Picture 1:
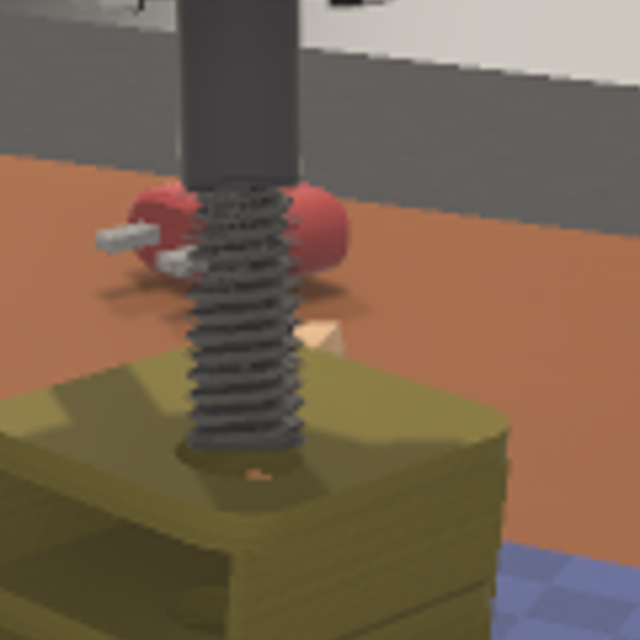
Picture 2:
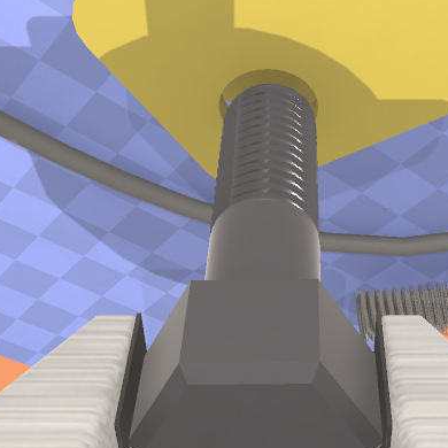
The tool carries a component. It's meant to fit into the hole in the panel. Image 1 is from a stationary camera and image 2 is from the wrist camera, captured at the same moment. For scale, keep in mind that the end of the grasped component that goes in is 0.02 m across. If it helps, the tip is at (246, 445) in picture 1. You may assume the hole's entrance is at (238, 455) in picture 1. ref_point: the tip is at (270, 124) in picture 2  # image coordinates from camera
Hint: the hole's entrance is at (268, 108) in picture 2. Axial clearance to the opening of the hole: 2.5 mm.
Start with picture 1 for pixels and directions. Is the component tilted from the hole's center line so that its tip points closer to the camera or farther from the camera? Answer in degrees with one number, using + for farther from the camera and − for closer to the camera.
-14
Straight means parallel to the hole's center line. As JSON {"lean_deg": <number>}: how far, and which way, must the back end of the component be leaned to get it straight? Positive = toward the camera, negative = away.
{"lean_deg": 14}
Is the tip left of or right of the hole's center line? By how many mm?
1 mm right
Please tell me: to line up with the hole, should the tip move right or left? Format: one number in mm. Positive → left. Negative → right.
1
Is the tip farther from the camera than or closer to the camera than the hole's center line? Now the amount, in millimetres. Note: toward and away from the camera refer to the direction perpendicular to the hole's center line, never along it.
2 mm closer
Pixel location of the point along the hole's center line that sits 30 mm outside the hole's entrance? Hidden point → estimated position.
(252, 277)
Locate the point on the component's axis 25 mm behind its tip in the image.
(243, 289)
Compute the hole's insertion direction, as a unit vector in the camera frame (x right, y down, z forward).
[-0.04, 0.92, 0.39]
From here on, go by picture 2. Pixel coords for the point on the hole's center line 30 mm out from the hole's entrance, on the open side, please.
(266, 217)
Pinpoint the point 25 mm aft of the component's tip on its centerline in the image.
(267, 189)
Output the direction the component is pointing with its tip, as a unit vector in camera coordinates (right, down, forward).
[0.00, -0.67, 0.75]
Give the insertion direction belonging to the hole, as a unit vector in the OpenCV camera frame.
[0.00, -0.83, 0.55]
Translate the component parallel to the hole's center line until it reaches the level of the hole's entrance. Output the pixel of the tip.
(270, 115)
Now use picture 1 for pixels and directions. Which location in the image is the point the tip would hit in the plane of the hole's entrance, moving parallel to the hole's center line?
(245, 459)
